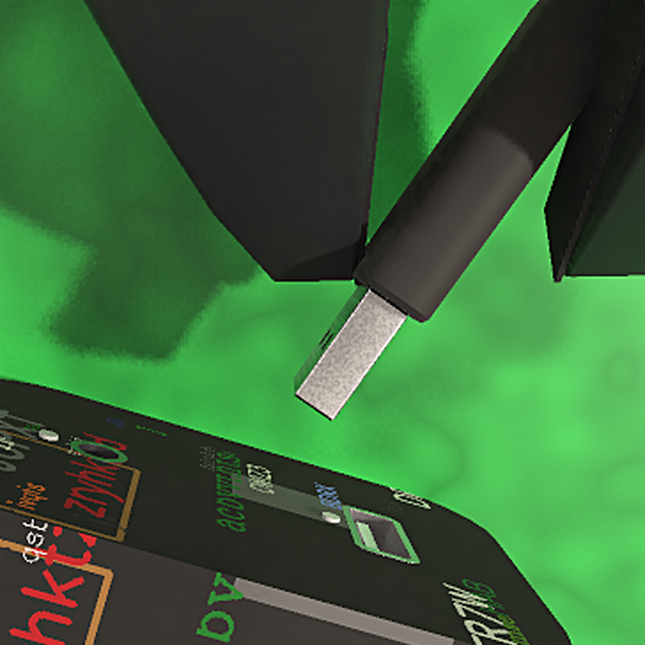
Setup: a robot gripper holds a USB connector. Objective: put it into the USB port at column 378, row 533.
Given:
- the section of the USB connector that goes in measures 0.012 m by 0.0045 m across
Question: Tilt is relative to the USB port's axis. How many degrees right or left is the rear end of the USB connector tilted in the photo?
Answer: 17° right.
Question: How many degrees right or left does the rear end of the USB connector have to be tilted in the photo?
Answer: 17° left.
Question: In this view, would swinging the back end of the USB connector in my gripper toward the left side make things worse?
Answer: No
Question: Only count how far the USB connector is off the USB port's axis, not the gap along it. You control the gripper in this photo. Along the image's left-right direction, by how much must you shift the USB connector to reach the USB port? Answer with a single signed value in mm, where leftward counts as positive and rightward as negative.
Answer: -10.9 mm
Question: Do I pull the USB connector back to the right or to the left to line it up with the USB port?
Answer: right
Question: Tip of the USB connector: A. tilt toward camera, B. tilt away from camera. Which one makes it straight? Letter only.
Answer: B
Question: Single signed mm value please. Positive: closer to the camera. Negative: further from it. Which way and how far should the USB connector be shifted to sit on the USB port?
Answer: -4.4
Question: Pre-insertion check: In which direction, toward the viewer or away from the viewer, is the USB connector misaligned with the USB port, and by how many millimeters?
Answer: Toward the viewer, 4.4 mm
